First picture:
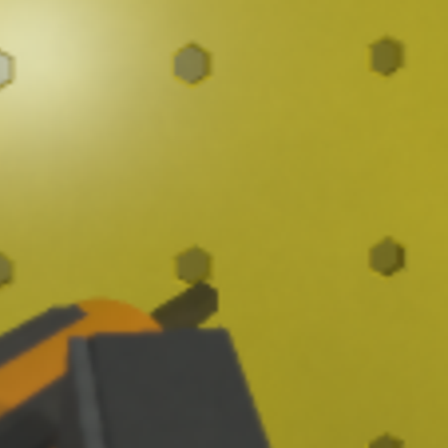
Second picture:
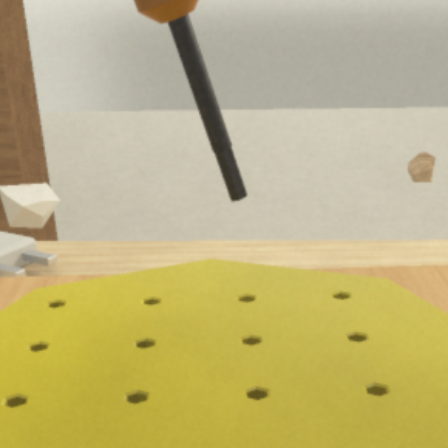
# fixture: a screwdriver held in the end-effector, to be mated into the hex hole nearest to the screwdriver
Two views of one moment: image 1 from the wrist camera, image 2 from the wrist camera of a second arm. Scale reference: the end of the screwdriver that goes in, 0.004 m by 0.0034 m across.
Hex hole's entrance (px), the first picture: [193, 268]
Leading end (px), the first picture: [202, 299]
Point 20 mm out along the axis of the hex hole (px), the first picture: [211, 292]
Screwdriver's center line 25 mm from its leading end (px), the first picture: [139, 347]
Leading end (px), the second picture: [239, 197]
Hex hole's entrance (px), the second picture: [251, 339]
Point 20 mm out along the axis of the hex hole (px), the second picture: [250, 251]
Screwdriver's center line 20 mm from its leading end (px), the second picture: [204, 96]
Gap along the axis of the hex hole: 30.8 mm
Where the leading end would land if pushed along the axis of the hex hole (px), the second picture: [241, 338]
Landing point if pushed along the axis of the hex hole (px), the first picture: [175, 260]
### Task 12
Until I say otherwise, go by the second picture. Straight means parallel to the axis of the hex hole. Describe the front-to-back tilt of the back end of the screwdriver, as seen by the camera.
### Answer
Leaning toward the camera
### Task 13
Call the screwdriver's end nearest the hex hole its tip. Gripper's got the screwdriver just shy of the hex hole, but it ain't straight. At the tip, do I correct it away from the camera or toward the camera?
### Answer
Toward
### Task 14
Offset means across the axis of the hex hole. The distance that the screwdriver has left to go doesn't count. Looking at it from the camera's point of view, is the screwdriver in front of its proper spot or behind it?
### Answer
behind
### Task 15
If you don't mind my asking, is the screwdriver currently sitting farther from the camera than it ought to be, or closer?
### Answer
farther
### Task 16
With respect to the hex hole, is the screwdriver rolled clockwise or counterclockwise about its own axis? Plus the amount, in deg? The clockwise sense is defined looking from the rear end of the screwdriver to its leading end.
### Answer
Can't tell exactly from this view: somewhere between 17.0° clockwise and 11.0° counterclockwise. A closer look or another angle would help.
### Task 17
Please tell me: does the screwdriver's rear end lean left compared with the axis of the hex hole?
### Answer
Yes
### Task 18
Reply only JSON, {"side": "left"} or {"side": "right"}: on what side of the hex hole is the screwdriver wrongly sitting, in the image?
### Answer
{"side": "left"}
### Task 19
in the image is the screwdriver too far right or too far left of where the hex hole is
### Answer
too far left
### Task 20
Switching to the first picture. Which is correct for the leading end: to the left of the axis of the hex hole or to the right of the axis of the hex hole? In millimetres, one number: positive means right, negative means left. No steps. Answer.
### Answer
-2.1
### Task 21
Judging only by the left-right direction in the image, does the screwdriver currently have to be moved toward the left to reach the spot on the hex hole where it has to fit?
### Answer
No
